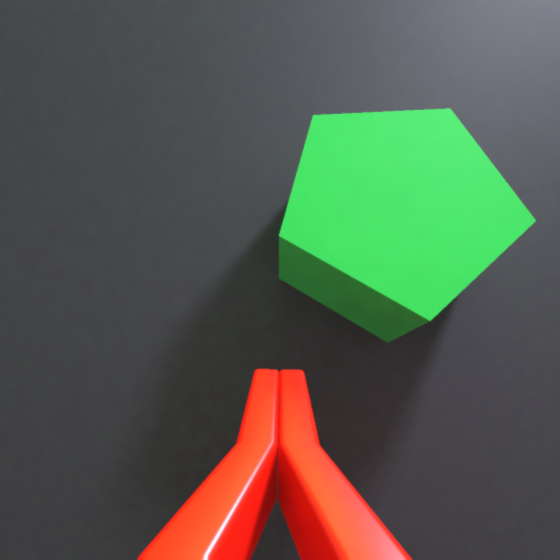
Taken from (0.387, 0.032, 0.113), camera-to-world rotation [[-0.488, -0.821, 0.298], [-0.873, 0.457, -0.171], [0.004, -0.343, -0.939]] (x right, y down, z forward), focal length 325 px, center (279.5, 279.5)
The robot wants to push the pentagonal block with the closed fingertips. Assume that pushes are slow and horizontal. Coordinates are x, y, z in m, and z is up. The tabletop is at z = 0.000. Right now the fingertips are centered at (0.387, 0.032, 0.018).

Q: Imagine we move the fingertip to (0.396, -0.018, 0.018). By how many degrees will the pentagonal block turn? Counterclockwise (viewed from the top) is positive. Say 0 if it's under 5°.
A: 23
